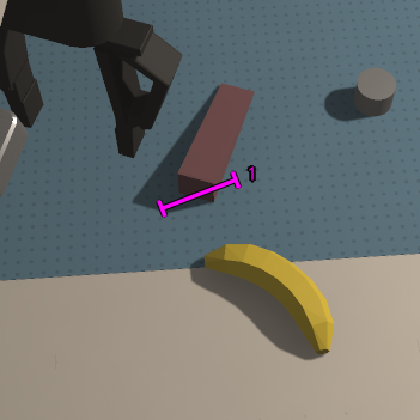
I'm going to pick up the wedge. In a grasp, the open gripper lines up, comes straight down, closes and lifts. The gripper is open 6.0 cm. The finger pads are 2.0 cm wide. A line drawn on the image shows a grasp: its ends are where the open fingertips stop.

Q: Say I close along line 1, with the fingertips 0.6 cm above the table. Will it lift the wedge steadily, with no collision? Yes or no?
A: No
